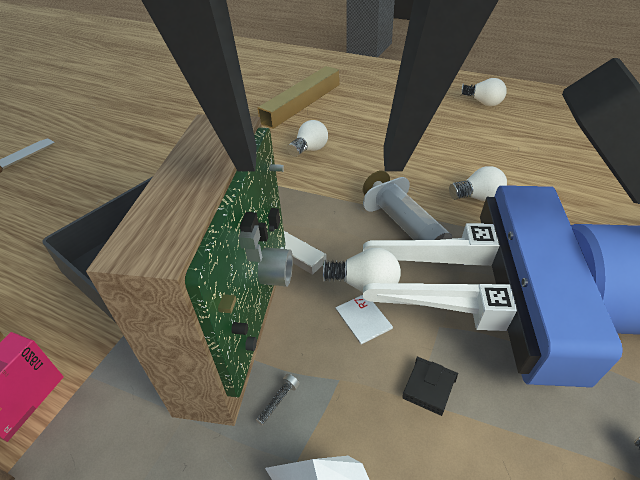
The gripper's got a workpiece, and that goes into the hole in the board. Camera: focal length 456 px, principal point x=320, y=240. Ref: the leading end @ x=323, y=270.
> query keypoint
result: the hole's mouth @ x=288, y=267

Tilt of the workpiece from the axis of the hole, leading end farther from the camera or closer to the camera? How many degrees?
Closer, 5°
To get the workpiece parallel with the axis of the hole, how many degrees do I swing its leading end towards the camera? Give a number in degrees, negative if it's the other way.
-5
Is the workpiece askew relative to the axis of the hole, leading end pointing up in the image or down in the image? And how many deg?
Down, 3°
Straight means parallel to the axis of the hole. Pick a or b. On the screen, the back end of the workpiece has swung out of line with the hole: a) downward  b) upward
b
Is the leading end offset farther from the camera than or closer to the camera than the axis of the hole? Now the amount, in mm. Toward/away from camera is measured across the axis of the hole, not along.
Hard to tell from this view: somewhere between 15.0 mm farther and 27.0 mm farther. A closer look or another angle would help.
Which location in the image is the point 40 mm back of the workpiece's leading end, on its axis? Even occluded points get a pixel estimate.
x=390, y=272
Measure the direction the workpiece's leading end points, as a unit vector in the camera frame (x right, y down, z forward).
[-1.00, -0.03, 0.06]
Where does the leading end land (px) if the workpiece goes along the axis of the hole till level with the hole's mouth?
x=294, y=267
